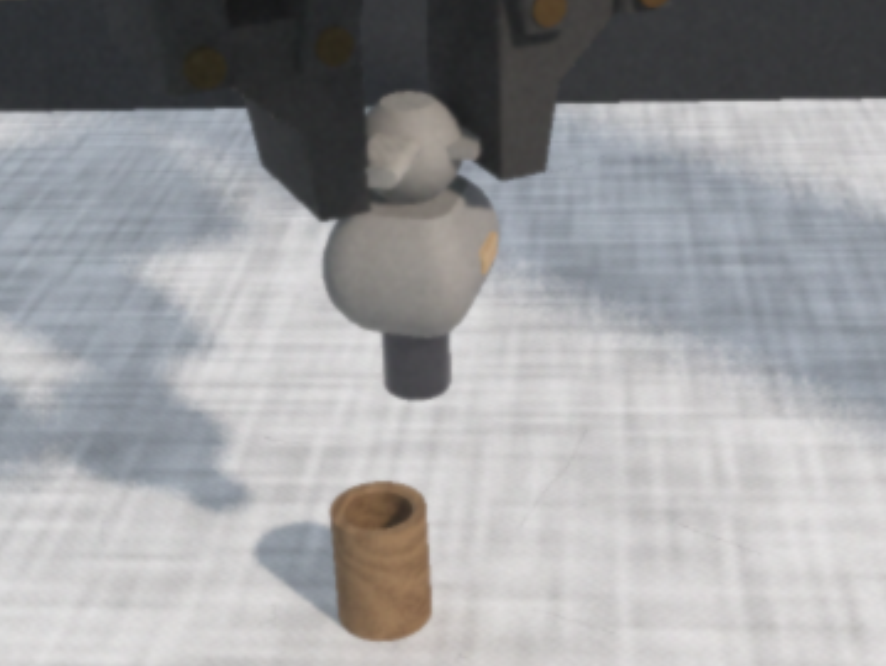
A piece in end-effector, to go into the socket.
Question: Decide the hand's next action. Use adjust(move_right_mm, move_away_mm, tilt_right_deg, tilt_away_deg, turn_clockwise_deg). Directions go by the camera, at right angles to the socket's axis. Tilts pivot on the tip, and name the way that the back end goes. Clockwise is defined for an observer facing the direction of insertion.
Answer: adjust(-6.8, 10.5, -1, 2, 0)
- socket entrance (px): [378, 507]
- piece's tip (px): [417, 383]
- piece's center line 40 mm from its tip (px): [407, 110]
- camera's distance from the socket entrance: 23.7 cm
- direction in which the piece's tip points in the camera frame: [0.03, 0.93, 0.37]
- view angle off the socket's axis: 57°
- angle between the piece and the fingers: 0°
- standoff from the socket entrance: 26 mm
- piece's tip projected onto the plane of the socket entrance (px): [427, 545]
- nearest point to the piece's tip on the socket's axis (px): [366, 351]
